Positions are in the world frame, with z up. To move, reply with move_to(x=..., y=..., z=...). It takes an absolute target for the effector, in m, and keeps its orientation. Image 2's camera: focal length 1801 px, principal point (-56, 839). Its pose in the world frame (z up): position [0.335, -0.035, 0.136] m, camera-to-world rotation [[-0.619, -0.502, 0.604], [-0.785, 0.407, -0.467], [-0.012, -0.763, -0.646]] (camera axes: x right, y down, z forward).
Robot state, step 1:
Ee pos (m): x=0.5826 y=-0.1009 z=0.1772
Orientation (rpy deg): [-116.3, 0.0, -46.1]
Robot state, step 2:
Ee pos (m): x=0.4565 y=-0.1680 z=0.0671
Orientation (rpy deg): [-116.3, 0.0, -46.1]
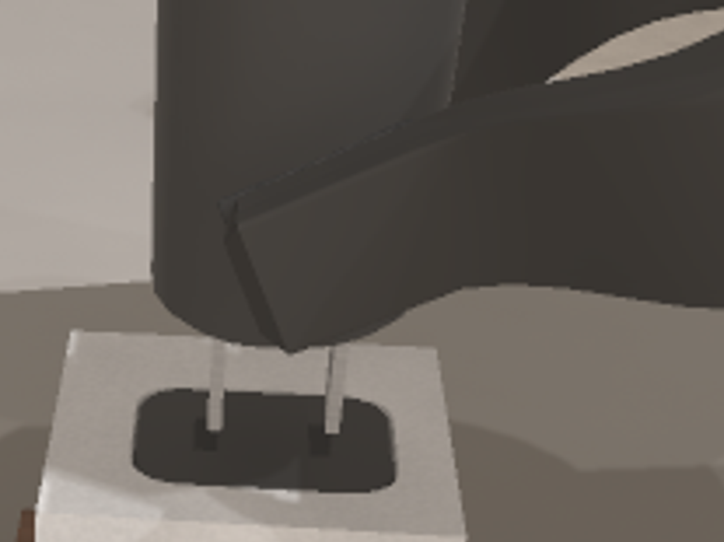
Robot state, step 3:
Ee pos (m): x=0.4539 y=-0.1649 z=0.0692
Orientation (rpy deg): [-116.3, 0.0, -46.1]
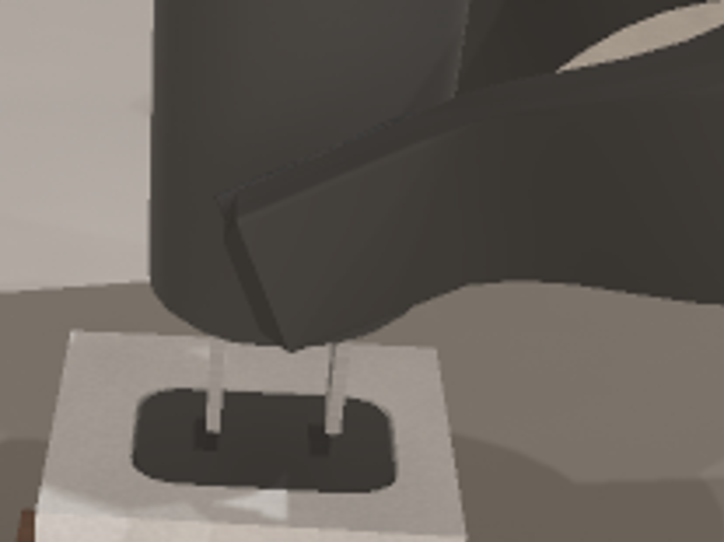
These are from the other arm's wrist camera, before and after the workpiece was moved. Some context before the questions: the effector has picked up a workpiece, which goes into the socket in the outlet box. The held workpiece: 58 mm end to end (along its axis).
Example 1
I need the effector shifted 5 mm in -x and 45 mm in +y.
move_to(x=0.4489, y=-0.1199, z=0.0692)
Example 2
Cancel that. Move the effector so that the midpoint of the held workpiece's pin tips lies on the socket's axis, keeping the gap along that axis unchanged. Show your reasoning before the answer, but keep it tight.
Now at x=0.4539 y=-0.1649 z=0.0692
Move by x=0.0032 y=-0.0025 z=0.0000
x: 0.4539 + 0.0032 = 0.4571
y: -0.1649 - 0.0025 = -0.1674
z: 0.0692 + 0.0000 = 0.0692
=> move_to(x=0.4571, y=-0.1674, z=0.0692)
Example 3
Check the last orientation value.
[-116.3, 0.0, -46.1]
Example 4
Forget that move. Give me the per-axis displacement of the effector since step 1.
x=-0.1287 y=-0.0640 z=-0.1080
